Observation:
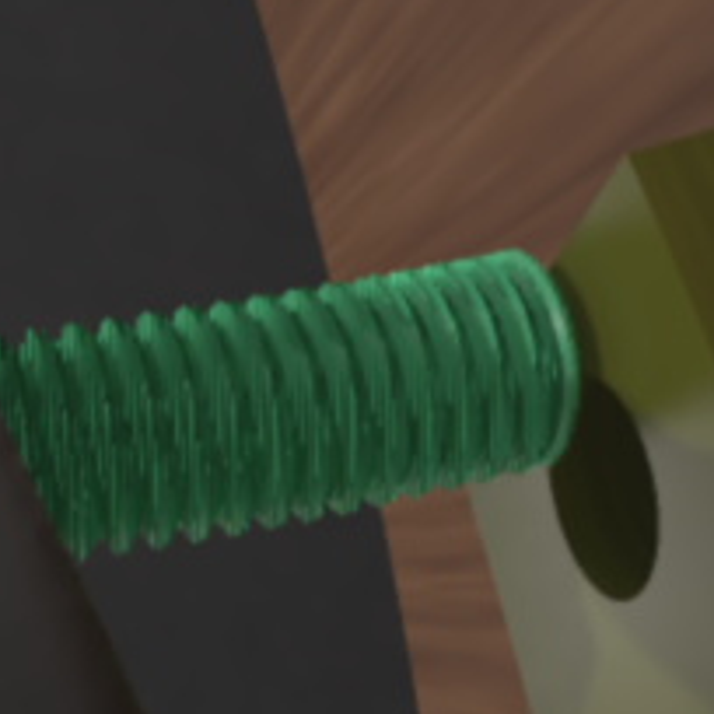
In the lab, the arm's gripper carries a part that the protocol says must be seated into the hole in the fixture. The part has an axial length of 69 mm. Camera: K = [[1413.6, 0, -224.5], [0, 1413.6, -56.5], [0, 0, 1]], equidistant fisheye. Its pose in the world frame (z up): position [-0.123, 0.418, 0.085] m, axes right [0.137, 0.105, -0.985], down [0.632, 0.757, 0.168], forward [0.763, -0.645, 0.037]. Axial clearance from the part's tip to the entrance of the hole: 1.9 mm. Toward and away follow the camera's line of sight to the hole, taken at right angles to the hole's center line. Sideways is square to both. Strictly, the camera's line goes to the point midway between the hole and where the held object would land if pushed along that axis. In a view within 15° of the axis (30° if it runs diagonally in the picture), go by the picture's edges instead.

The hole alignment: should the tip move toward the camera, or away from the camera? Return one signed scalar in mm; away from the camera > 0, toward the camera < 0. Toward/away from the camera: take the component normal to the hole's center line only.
-2

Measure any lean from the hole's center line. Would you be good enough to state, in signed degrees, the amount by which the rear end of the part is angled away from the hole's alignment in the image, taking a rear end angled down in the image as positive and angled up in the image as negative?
-3°

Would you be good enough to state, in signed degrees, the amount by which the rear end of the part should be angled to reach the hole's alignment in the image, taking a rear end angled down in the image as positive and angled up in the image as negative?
+3°

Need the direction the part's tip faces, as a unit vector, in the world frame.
[0.04, 0.04, -1.00]

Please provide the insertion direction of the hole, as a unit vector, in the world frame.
[0.00, 0.00, -1.00]

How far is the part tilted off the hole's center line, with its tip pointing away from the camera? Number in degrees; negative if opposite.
2

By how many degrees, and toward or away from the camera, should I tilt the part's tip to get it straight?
2 degrees, toward the camera.

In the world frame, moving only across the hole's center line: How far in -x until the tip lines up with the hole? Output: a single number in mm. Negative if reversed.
0

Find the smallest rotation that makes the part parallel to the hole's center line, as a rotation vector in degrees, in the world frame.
[-2, 2, 0]

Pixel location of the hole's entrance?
(599, 488)

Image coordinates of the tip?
(530, 358)

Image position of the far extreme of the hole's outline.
(551, 497)

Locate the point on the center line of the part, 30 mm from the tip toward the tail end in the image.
(115, 436)

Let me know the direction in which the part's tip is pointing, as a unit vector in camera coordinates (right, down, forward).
[0.99, -0.11, -0.03]

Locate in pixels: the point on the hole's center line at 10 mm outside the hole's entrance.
(469, 529)

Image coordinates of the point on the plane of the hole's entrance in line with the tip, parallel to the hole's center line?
(553, 351)

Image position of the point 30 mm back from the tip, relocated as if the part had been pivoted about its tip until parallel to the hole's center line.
(117, 459)
